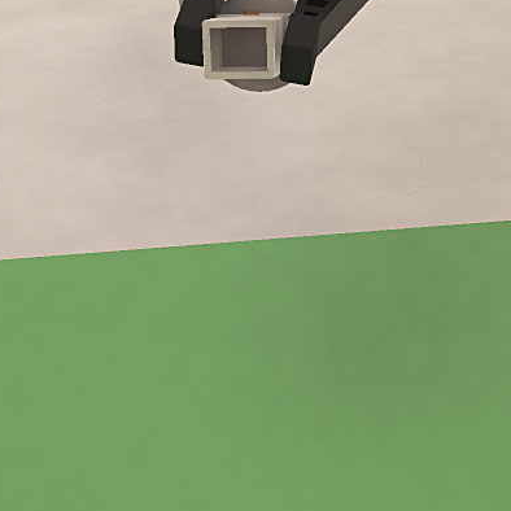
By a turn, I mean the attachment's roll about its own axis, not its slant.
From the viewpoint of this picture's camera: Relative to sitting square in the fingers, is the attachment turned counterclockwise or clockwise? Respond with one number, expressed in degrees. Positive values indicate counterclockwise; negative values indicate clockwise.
10

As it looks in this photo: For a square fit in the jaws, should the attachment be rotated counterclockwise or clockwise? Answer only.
clockwise

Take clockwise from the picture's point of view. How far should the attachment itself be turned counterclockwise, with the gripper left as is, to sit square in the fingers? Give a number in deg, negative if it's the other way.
-10

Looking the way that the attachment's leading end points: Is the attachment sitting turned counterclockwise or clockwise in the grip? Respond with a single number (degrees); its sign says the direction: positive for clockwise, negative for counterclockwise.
10
